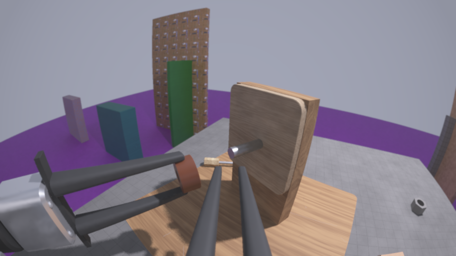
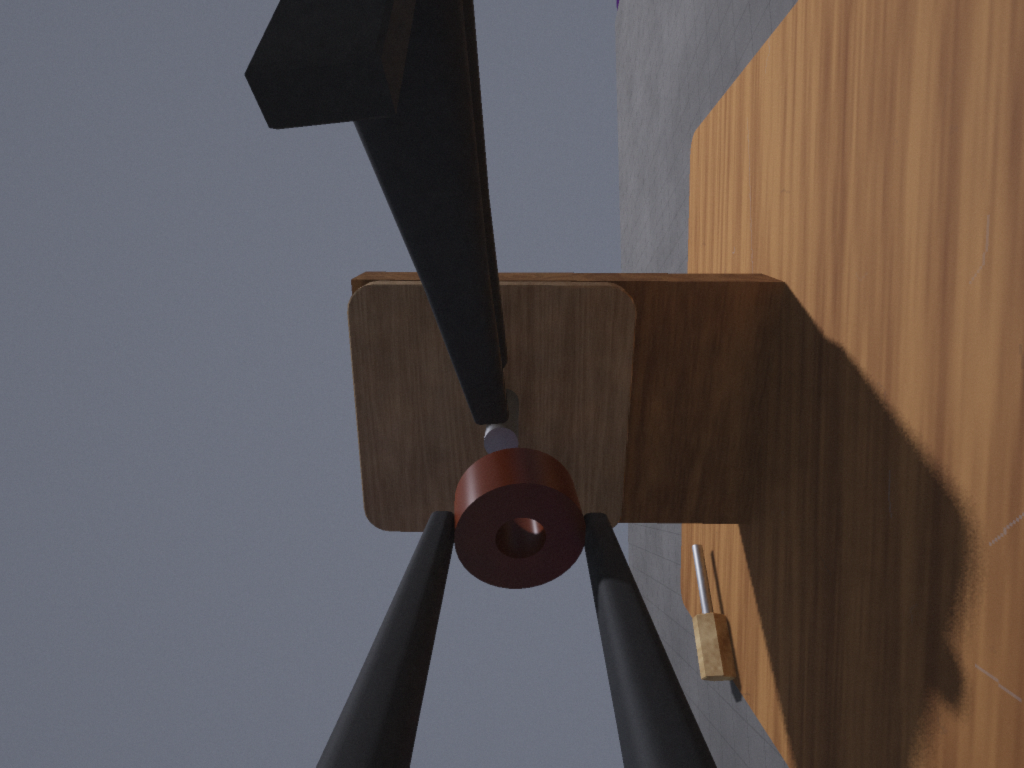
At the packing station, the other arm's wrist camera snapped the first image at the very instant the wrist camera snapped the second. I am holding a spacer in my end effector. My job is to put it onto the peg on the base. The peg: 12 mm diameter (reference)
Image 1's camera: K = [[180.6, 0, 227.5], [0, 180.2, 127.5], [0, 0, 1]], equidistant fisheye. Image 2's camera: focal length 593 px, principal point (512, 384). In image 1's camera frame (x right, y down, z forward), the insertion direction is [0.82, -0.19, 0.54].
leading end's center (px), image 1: (194, 171)
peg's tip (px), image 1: (230, 153)
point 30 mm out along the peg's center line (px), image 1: (205, 161)
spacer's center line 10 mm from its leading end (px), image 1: (184, 174)
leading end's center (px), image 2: (515, 499)
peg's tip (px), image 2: (501, 443)
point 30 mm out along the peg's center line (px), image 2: (497, 484)
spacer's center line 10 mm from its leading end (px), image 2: (518, 521)
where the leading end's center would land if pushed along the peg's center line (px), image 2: (516, 436)
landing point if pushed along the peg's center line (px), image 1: (232, 158)
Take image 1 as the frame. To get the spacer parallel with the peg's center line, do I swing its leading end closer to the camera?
no
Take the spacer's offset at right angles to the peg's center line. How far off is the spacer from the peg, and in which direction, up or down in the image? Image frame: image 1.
6.0 mm down
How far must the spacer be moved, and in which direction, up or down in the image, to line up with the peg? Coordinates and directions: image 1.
6.0 mm up
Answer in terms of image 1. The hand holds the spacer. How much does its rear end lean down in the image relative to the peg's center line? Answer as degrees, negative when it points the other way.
0.2
